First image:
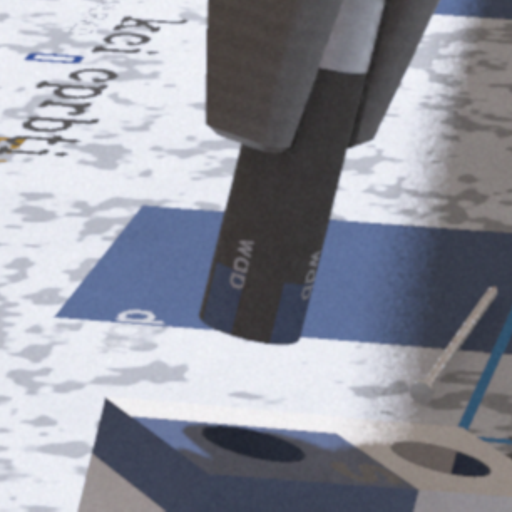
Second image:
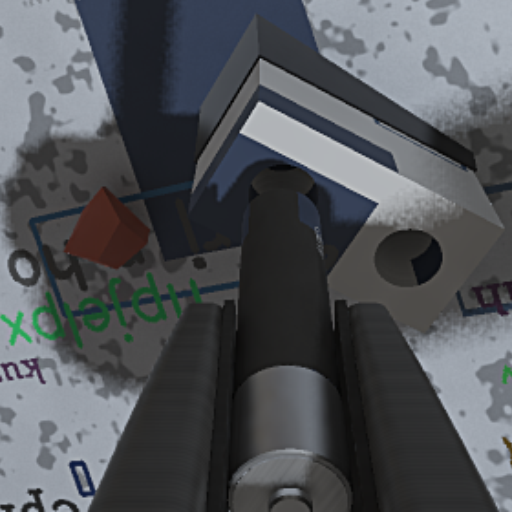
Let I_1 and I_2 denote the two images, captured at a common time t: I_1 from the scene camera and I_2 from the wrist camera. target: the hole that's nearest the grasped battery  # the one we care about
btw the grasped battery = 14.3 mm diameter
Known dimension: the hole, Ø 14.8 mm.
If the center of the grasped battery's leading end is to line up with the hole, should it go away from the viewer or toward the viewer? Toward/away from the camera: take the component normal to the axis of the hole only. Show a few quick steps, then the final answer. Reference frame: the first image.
The first image: tip at [248, 330], hole at [253, 443]
The second image: tip at [281, 221], hole at [283, 195]
Let g be the gap along the axis, d the offset away from the first image's camera, and s the offset to the right in the first image
s ≈ -4.4 mm
In the first image it looks 14.7 mm out along the axis: 0.97 g + 0.25 d = 14.7
In the second image it looks -0.6 mm across the axis (right is positive): 0.9 d + 0.44 s = -0.6
Solving: g = 14.8 mm, d = 1.5 mm
Answer: toward

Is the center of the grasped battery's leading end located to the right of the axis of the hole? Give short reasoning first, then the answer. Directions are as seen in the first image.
Tip at [248, 330], hole at [253, 443]
Gap along the axis ≈ 14.8 mm
Pushed straight in, it lands at [223, 433]
Its miss has a component of 31.9 px to the left
Scale that way ≈ 7.3 px/mm
Offset = 31.9 / 7.3 = 4.4 mm
Answer: no
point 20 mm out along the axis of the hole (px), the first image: [288, 304]
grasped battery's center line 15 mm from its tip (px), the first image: [274, 225]
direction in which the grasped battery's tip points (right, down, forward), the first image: [-0.24, 0.97, 0.10]
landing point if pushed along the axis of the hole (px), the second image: [279, 176]
